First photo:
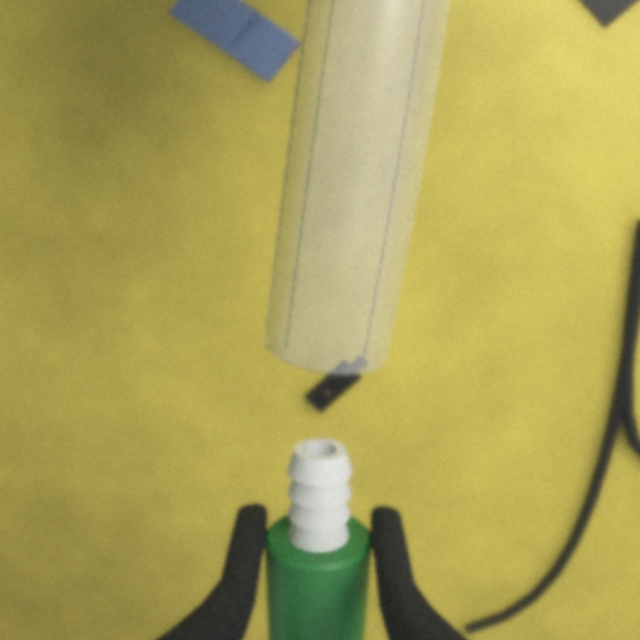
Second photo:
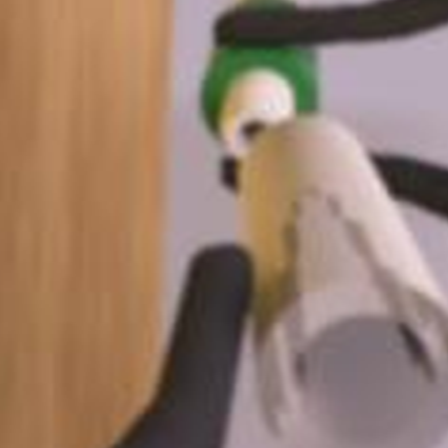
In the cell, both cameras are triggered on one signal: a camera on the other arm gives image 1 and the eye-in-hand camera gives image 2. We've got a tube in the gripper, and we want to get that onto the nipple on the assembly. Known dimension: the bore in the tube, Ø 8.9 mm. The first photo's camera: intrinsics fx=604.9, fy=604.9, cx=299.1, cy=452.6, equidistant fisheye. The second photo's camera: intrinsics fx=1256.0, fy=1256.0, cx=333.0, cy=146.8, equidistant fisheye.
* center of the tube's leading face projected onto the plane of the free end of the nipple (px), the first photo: [323, 469]
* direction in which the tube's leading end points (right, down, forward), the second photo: [-0.09, -0.21, 0.97]
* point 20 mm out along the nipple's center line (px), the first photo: [322, 294]

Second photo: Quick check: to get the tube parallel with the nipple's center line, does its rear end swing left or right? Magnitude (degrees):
3.5° left

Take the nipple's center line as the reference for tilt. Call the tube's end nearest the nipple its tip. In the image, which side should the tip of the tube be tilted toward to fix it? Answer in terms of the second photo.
Right
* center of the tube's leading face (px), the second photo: [303, 178]
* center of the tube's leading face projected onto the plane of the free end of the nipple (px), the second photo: [304, 132]
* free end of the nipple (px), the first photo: [320, 449]

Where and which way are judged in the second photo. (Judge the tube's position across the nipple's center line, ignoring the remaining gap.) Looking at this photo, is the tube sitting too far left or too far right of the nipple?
It's sitting too far right.

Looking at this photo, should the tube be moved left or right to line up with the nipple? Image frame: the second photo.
It should be moved left.
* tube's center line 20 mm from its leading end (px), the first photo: [352, 170]

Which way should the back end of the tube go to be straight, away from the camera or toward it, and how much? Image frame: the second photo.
Away from the camera, 7.9 degrees.
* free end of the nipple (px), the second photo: [255, 136]
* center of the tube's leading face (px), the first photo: [325, 350]
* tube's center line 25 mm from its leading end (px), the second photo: [324, 246]

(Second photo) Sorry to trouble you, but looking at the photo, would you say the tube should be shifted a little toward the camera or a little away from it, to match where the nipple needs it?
away

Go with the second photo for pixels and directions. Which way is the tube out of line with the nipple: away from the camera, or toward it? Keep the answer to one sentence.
It is out of line toward the camera.
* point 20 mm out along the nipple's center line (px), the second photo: [247, 202]

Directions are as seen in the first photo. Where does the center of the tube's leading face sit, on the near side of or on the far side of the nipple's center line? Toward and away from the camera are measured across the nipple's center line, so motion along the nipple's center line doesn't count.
near side

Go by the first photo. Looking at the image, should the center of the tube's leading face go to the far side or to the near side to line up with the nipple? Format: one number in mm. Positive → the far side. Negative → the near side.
+5.7
